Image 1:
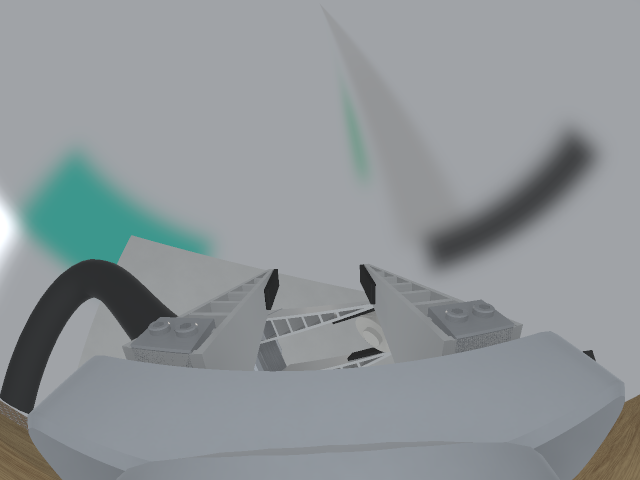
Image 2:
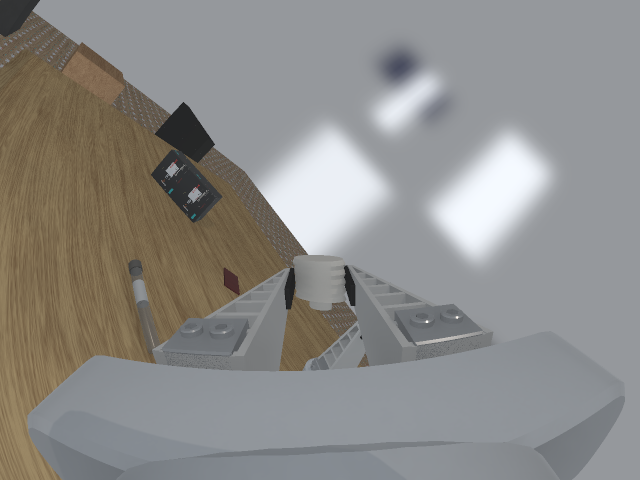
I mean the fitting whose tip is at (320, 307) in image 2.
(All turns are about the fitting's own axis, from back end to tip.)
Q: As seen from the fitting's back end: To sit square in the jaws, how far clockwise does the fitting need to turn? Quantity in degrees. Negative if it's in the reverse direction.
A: -27
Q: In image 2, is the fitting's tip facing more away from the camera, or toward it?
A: Away
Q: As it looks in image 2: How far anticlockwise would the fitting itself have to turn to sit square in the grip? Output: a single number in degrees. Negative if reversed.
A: 27
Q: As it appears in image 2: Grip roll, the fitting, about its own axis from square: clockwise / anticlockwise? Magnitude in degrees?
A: Clockwise, 27°
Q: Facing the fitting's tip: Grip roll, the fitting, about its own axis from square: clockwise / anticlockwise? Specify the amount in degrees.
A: Anticlockwise, 27°
